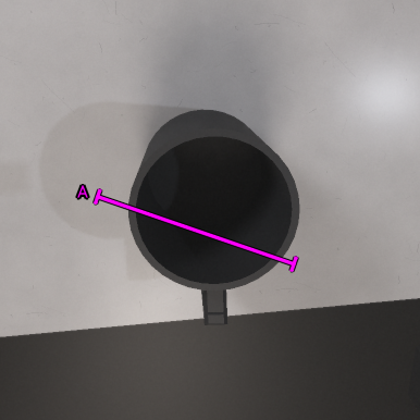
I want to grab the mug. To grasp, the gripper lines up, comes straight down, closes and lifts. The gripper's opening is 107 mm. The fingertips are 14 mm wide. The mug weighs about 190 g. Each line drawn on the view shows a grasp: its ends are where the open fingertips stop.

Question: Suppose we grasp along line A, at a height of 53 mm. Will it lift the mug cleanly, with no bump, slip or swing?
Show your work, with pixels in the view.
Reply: Open fingertips: (97, 196) and (293, 264)
Way in: clear.
The fingers overlap it by 22 mm from their tips.
Width at the pads: 71 mm
Once gripped, the pads press on it about 20° from head-on.
Weight: about 190 g
Center of mass: (207, 195), 13 mm horizontally from the middle of where it's gripped
The pads can hold that.
Answer: Yes
